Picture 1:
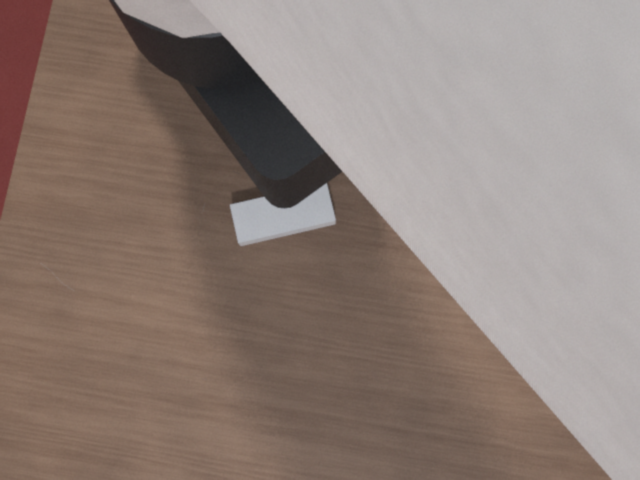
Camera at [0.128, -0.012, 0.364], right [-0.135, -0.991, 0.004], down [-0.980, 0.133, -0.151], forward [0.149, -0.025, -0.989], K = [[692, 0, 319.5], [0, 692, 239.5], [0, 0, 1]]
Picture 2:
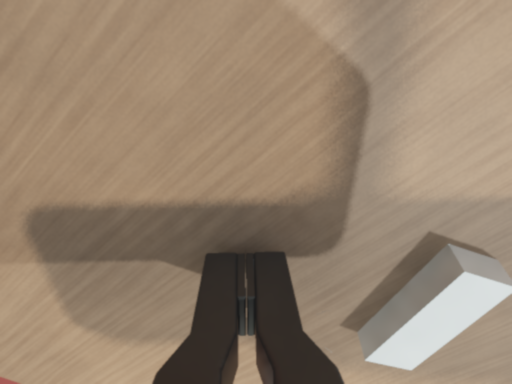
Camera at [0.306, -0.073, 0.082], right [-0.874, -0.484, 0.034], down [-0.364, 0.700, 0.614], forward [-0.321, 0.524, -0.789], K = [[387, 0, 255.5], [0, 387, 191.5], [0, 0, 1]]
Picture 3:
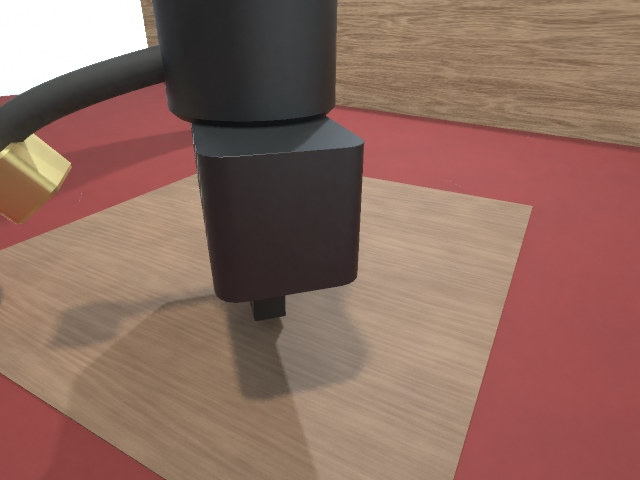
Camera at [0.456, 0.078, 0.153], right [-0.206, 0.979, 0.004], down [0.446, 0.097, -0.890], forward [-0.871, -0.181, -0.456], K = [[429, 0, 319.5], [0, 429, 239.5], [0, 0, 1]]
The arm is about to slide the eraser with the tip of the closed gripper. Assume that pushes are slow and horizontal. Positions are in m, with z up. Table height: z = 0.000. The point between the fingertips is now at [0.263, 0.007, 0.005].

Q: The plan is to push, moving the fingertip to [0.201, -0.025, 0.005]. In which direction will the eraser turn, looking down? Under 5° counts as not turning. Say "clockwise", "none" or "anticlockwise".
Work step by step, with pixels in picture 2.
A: The push goes from [245, 272] to [469, 270].
In picture 2, it goes mostly right.
The center of mass is at [427, 312].
The push's line passes above the center of mass.
Pushing right, above the center of mass, turns it clockwise.
Answer: clockwise

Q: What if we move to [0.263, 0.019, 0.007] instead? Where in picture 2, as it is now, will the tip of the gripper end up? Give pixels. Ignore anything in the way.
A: [228, 298]

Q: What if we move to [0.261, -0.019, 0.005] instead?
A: [298, 217]

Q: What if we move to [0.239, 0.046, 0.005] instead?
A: [253, 352]
